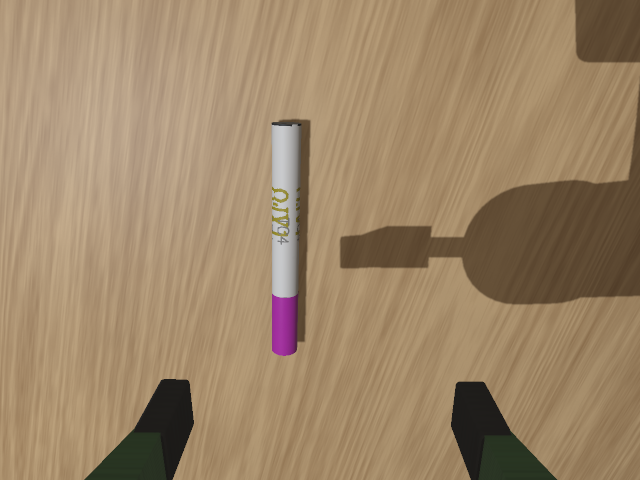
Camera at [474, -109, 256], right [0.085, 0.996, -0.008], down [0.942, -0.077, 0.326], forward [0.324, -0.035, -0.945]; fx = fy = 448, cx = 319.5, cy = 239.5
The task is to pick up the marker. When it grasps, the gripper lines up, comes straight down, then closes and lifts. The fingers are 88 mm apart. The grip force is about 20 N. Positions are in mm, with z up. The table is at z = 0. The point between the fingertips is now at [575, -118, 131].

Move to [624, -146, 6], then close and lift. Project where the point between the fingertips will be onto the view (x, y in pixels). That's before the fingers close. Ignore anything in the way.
[285, 338]

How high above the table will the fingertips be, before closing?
6 mm

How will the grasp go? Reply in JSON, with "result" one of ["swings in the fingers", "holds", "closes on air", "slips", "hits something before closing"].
{"result": "holds"}

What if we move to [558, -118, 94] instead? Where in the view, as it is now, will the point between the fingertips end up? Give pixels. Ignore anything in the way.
[318, 306]

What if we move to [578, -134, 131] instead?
[276, 413]

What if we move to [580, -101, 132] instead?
[372, 414]

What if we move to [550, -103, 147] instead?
[368, 365]
